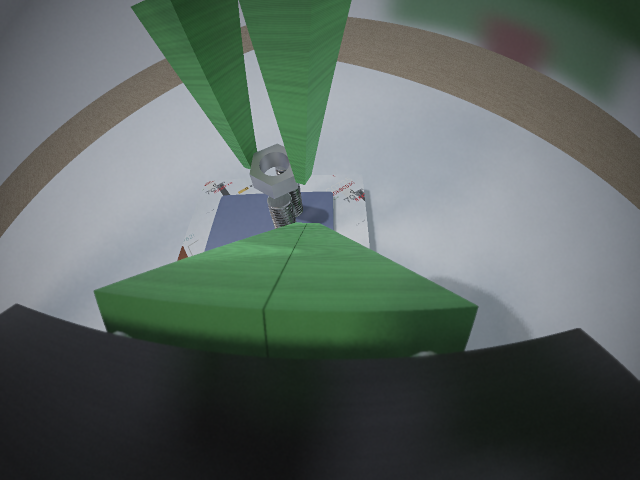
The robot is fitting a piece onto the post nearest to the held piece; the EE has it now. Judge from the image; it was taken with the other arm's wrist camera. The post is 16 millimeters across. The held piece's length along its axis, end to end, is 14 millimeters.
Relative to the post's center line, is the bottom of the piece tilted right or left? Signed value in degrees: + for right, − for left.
-1

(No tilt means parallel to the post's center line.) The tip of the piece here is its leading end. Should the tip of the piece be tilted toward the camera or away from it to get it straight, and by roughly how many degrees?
Toward the camera, 13°

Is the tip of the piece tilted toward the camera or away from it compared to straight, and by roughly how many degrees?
Away from the camera, 13°

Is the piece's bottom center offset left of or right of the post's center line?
Right
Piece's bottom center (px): [277, 177]
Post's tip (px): [279, 198]
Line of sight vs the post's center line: 45°
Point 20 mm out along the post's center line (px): [273, 175]

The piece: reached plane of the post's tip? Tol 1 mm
No
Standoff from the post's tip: 16.1 mm
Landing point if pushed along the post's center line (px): [281, 196]
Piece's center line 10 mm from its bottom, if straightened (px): [274, 164]
